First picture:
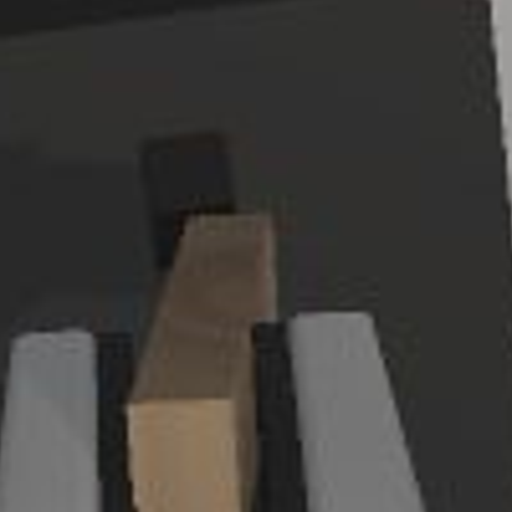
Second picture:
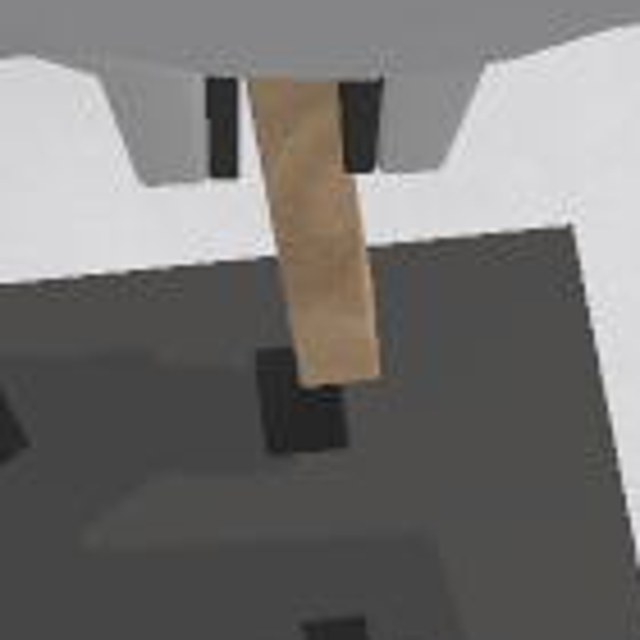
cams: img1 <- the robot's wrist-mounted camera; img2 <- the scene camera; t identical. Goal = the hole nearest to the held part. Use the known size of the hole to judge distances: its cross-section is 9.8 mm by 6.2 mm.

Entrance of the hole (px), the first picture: [190, 202]
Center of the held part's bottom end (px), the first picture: [233, 281]
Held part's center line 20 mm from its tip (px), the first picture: [214, 363]
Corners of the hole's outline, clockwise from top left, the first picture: [137, 141], [225, 129], [242, 262], [156, 274]
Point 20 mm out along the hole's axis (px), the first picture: [195, 267]
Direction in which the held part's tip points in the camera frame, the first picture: [0.13, -0.29, 0.95]
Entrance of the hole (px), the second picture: [301, 399]
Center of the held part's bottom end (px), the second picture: [336, 330]
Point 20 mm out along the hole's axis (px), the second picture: [297, 236]
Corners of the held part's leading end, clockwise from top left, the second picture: [293, 283], [370, 274], [379, 378], [301, 387]
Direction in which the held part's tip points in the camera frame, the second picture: [0.09, 0.59, 0.80]
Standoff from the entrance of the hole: 12.4 mm
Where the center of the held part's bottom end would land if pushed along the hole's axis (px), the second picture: [337, 429]
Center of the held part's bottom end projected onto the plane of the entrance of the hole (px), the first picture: [228, 239]
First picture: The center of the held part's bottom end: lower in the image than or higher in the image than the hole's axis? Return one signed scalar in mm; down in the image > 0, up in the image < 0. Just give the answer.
+2.7
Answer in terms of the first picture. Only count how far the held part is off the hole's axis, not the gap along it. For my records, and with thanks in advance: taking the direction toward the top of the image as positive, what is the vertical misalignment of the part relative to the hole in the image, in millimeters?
-2.7 mm
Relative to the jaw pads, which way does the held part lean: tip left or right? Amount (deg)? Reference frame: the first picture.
5° right
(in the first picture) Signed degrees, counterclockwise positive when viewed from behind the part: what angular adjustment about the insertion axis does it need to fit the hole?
+4
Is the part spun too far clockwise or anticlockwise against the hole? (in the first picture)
clockwise
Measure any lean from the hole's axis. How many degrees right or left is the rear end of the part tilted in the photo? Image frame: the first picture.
5° left.
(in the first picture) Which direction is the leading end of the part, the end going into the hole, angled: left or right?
right
